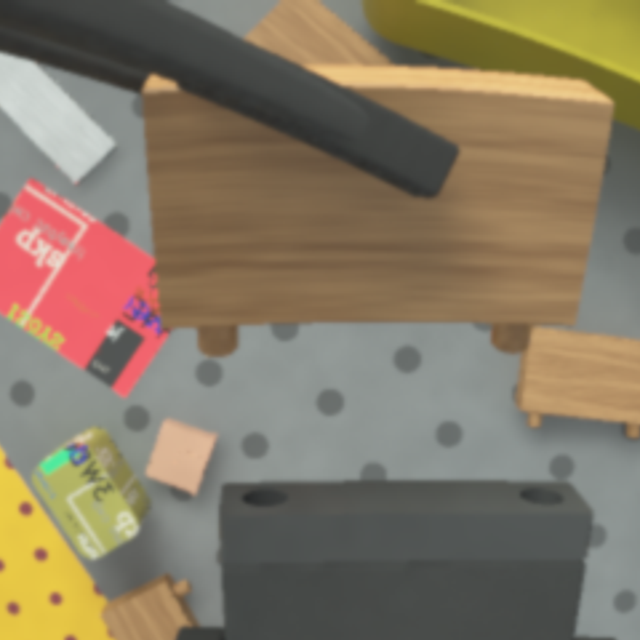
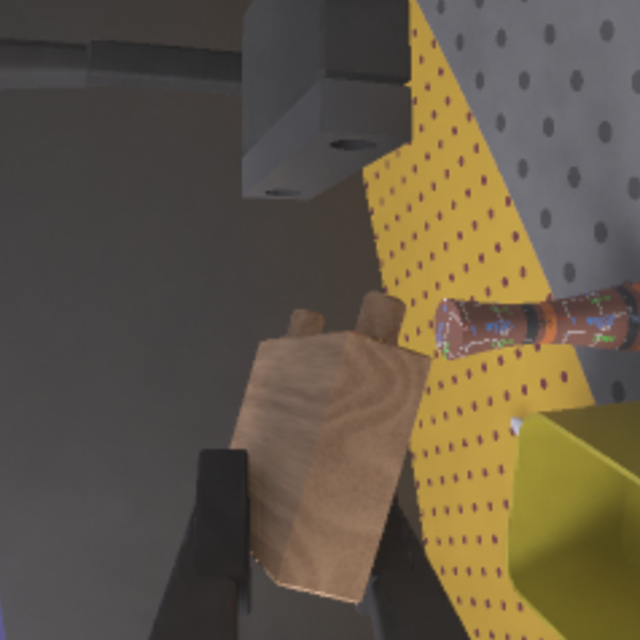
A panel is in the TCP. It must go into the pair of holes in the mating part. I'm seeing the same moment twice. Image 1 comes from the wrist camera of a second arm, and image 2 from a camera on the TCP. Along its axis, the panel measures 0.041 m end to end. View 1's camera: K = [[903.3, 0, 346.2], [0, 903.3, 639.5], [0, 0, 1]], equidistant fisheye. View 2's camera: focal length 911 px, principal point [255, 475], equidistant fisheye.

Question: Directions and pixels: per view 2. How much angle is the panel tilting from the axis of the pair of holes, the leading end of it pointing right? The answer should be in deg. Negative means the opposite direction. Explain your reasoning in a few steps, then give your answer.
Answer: Leading end at [343, 305]
30 mm back along its center line: [291, 484]
If it were straight, that would be at [341, 489]
The difference has a component of 49.1 px left
At about 6.14 px/mm, that's 49.1 / 6.14 = 8.0 mm
Its tail end leans asin(8.0 / 30) = 15° that way, so its leading end points right
Answer: 15

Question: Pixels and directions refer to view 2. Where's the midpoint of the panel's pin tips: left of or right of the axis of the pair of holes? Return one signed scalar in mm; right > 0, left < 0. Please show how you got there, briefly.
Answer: Leading end at [343, 305], pair of holes at [313, 172]
Gap along the axis ≈ 23.1 mm
Pushed straight in, it lands at [343, 166]
Its miss has a component of 29.6 px right
Scale that way ≈ 6.05 px/mm
Offset = 29.6 / 6.05 = 4.9 mm
Answer: 4.9

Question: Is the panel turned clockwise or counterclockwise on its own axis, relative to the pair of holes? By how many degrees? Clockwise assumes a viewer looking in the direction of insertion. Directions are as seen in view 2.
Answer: Counterclockwise, 1°

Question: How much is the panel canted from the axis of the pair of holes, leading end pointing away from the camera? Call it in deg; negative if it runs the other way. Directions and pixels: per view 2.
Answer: 5

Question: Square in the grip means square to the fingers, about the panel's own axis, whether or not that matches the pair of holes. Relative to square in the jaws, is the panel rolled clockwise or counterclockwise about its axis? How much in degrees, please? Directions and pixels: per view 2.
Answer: Clockwise, 10°

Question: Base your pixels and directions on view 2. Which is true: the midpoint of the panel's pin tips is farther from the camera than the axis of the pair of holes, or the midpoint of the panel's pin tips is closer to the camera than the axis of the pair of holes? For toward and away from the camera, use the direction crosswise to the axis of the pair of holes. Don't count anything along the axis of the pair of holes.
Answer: Closer
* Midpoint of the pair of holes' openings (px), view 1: [406, 496]
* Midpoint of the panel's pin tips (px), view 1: [366, 345]
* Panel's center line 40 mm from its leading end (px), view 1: [379, 82]
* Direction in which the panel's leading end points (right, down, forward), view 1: [-0.03, 0.68, 0.73]
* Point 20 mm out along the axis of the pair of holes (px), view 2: [313, 288]
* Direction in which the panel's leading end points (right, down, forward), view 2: [0.28, -0.96, -0.07]
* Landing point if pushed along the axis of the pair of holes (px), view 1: [362, 488]

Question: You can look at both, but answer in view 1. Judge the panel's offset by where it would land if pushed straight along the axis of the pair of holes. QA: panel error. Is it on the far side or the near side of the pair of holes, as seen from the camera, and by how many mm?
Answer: Far side, 2.3 mm

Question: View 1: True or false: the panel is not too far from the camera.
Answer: False
